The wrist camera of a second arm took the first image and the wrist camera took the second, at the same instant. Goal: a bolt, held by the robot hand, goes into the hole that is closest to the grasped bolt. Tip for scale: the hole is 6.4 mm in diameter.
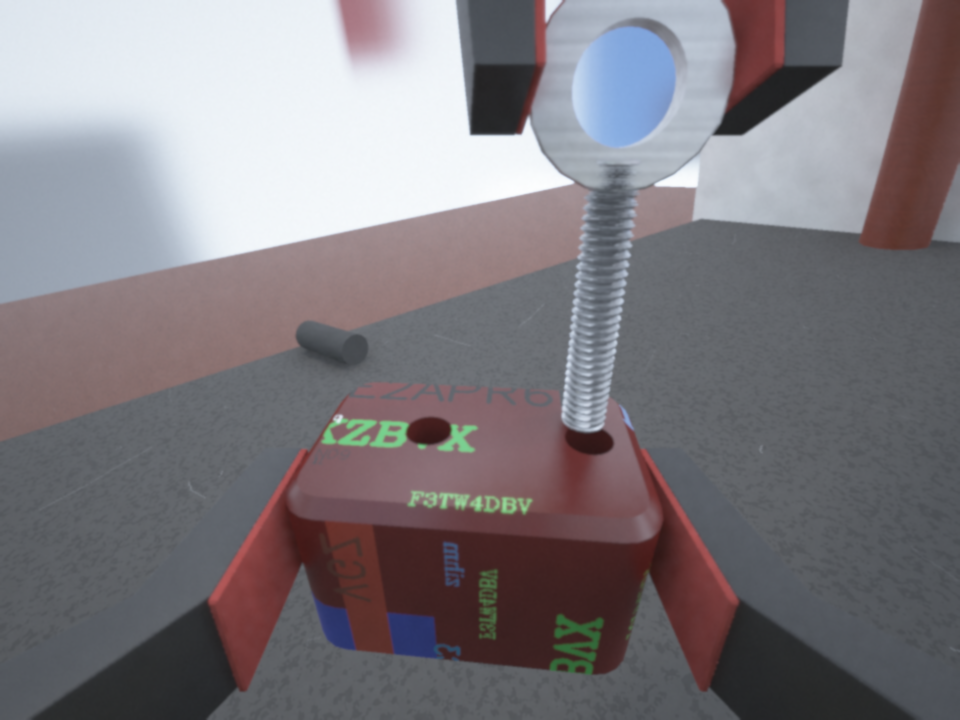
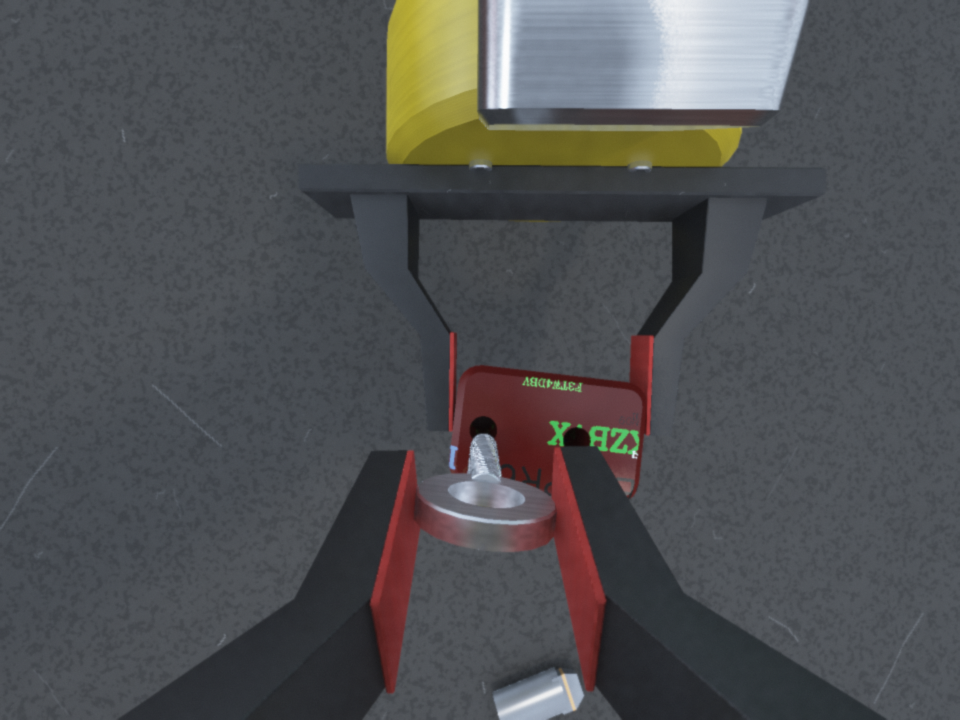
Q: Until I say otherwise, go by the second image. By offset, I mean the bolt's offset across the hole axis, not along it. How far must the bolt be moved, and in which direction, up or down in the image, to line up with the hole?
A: 3.6 mm up
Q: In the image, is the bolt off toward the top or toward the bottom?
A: Bottom
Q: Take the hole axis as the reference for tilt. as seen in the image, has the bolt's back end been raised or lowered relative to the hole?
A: it's been lowered.
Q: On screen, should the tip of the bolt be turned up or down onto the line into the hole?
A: down
